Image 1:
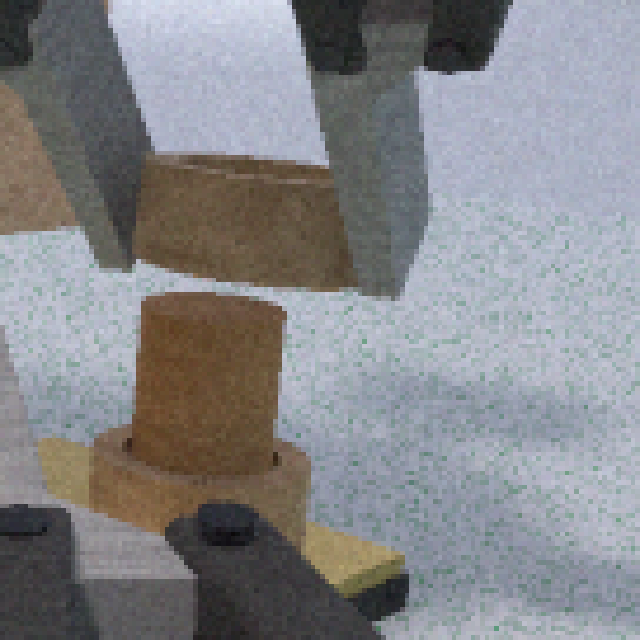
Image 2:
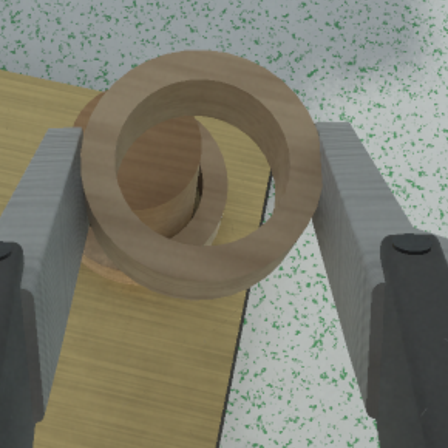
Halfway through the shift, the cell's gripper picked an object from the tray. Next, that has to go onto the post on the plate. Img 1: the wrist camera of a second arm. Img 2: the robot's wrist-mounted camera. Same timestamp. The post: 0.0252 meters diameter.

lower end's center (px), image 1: (251, 266)
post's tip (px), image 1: (213, 306)
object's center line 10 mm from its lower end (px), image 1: (259, 205)
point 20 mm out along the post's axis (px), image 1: (223, 193)
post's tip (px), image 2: (135, 145)
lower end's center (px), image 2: (195, 189)
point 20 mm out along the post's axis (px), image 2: (132, 109)
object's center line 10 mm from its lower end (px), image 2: (199, 172)
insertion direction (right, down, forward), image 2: [-0.01, 0.33, 0.95]
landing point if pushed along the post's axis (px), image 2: (193, 204)
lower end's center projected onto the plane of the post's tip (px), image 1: (245, 327)
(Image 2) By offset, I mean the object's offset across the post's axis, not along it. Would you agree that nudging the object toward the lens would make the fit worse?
Yes
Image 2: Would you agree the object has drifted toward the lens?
Yes
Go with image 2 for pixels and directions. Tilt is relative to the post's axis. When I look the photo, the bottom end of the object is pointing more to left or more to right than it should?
left
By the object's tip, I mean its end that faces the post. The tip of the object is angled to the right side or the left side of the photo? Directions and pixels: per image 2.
It is angled to the left side.
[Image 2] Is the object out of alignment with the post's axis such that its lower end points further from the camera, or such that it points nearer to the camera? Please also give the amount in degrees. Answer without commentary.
2° nearer
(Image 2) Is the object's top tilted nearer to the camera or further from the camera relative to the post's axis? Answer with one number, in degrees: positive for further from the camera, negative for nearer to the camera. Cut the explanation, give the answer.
2
